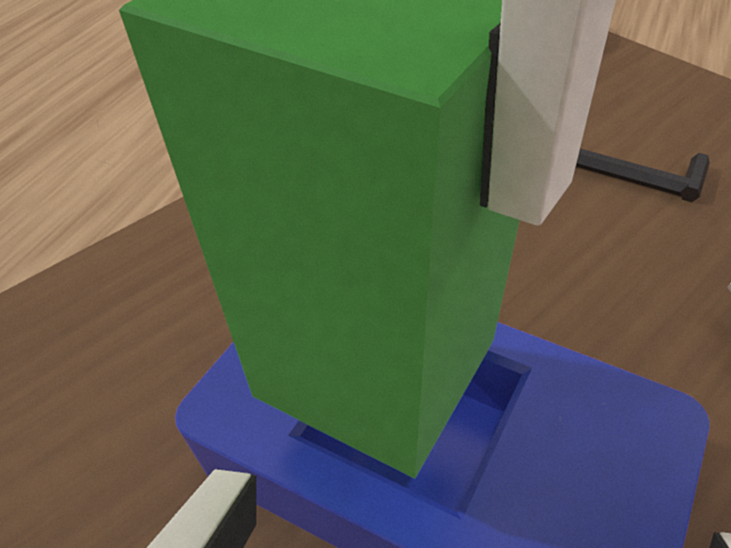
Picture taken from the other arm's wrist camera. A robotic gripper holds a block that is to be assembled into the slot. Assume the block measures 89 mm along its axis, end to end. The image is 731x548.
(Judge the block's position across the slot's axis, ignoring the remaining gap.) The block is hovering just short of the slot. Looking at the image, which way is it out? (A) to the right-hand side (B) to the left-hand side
B

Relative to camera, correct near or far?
Far

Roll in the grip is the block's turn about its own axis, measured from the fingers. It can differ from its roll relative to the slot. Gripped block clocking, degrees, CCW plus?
+4°
